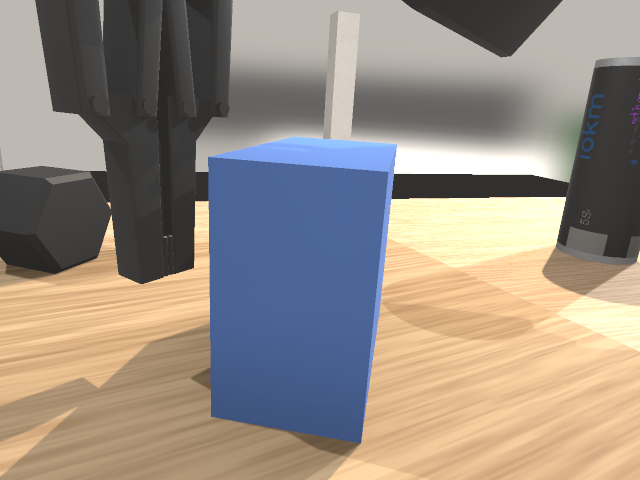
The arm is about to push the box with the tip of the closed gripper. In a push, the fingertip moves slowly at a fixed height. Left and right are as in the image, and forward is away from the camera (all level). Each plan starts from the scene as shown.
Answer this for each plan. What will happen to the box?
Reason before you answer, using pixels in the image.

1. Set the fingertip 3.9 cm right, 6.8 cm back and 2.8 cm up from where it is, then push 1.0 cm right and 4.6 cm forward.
Center of mass: (320, 256)
Path: (233, 268) to (297, 214)
The line of the push goes through the center of mass.
That leaves almost no lever to turn it.
Answer: It slides along with almost no turn.

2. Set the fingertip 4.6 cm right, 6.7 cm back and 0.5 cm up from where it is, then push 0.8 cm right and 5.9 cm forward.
Center of mass: (320, 256)
Path: (270, 375) to (312, 274)
The line of the push goes through the center of mass.
That leaves almost no lever to turn it.
Answer: It slides along with almost no turn.

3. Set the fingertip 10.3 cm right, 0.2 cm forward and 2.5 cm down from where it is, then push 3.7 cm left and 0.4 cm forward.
Center of mass: (320, 256)
Path: (440, 347) to (340, 336)
Looking along the push, its line passes 0.7 cm left of the center of mass.
Pushing on the left turns it clockwise.
Answer: It slides, and turns clockwise by about 25° (seen from above).

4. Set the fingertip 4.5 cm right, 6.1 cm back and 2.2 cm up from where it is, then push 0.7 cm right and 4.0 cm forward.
Center of mass: (320, 256)
Path: (270, 286) to (310, 234)
Looking along the push, its line passes 0.2 cm right of the center of mass.
That leaves almost no lever to turn it.
Answer: It slides along with almost no turn.
